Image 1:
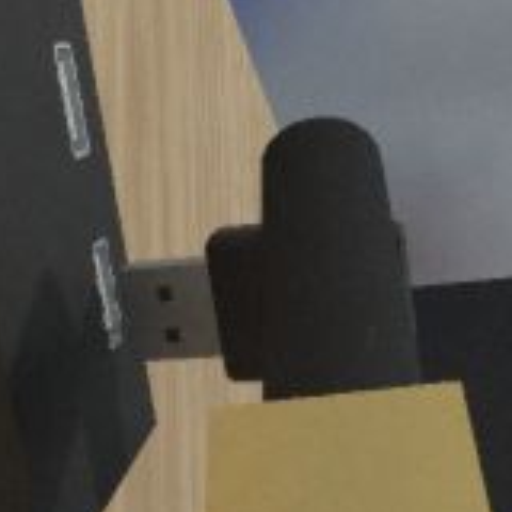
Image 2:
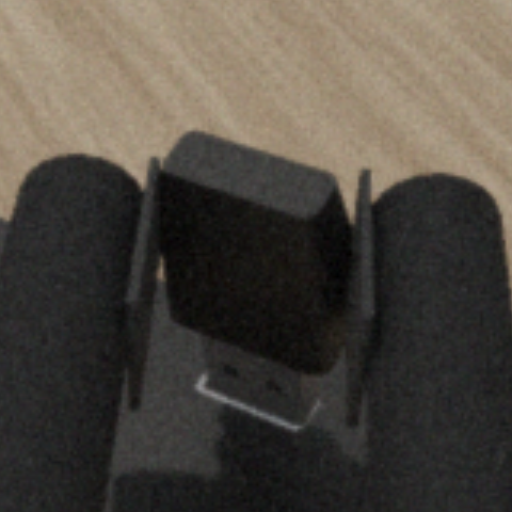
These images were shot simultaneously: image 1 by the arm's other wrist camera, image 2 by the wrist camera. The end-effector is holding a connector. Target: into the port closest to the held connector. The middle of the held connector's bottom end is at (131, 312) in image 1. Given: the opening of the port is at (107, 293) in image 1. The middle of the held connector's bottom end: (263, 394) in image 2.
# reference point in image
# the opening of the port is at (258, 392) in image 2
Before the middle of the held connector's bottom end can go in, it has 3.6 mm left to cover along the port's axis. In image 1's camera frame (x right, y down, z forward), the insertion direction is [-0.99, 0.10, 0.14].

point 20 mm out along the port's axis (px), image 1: (260, 277)
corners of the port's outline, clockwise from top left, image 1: (92, 250), (104, 241), (121, 333), (110, 345)
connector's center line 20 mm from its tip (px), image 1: (286, 300)
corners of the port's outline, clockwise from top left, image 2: (221, 359), (317, 397), (297, 427), (200, 387)
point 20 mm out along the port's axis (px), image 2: (260, 267)
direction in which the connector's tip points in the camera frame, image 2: [0.11, 0.57, 0.82]
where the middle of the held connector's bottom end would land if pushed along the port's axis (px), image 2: (262, 415)
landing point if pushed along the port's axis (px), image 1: (104, 314)
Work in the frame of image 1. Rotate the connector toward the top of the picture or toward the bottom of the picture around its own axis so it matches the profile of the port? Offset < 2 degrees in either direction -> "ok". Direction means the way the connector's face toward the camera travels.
ok
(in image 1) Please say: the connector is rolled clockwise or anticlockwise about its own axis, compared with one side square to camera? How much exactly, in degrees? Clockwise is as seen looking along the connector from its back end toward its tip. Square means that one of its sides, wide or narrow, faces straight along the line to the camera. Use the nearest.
16 degrees anticlockwise
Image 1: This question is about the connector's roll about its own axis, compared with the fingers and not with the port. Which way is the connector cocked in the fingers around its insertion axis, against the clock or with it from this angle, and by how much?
With the clock, 24°
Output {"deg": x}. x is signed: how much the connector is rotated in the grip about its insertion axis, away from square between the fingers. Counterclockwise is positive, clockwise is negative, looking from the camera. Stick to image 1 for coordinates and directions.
{"deg": -24}
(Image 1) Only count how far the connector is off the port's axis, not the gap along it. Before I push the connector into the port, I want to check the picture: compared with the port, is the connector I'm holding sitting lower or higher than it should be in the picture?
lower
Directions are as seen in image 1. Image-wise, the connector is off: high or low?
Low
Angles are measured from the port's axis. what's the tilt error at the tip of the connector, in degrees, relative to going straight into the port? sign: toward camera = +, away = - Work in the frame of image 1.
-6°
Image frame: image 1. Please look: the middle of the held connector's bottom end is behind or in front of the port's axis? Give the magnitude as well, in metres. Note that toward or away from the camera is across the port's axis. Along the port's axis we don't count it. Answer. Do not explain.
0.0022 m in front
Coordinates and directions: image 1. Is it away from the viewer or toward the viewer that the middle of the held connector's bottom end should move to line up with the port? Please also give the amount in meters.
0.0022 m away
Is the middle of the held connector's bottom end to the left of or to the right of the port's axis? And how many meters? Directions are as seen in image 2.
0.0006 m right
